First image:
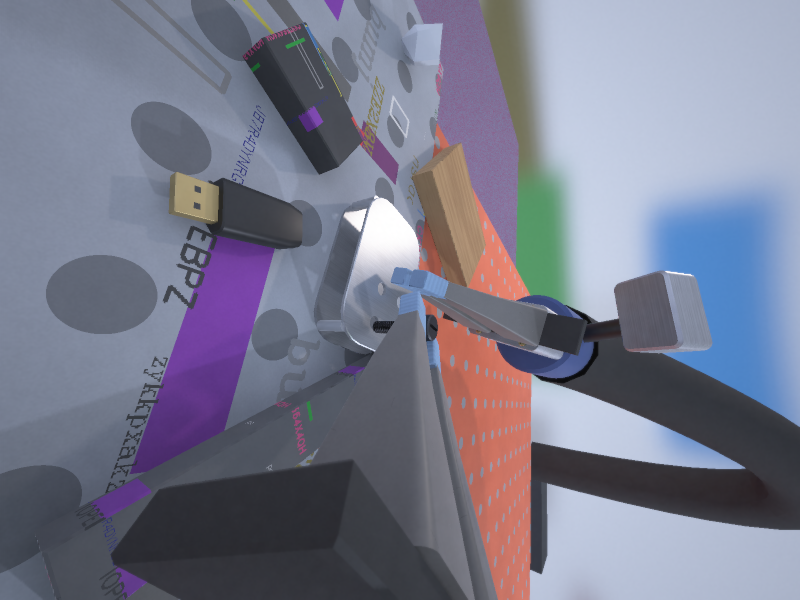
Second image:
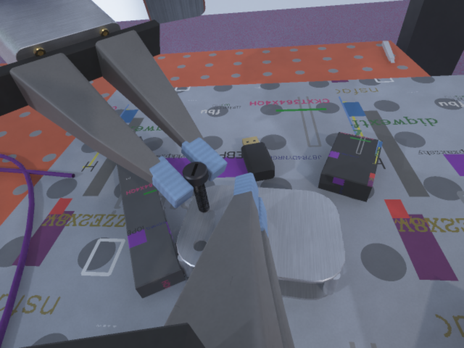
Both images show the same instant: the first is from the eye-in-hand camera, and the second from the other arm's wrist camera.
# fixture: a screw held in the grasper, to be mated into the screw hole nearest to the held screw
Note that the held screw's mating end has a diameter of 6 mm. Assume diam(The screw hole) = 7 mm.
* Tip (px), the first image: [375, 326]
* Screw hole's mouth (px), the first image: [374, 322]
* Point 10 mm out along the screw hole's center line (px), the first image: [391, 323]
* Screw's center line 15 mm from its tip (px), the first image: [403, 327]
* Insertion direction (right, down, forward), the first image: [-0.84, 0.04, 0.54]
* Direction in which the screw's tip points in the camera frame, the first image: [-0.88, 0.03, 0.48]
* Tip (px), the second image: [204, 208]
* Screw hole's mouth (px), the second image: [208, 214]
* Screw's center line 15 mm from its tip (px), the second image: [199, 190]
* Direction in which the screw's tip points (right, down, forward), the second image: [0.07, 0.68, 0.73]
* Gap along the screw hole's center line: 2.8 mm
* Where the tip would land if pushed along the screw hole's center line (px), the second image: [205, 211]
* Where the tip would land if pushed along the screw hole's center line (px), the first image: [371, 326]
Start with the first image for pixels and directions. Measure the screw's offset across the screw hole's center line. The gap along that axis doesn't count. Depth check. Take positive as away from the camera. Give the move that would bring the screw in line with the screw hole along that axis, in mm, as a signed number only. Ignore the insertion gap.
+2.5
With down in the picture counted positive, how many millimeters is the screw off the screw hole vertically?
1.9 mm
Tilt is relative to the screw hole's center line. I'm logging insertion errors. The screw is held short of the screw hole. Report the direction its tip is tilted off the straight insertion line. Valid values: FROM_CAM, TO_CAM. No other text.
TO_CAM
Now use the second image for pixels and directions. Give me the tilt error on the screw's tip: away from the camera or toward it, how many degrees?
Away from the camera, 4°
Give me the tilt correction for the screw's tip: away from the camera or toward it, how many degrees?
Toward the camera, 4°
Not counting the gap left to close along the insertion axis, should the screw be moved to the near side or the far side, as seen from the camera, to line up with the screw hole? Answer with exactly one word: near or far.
near
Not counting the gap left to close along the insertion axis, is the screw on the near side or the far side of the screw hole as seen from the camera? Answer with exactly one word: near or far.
far
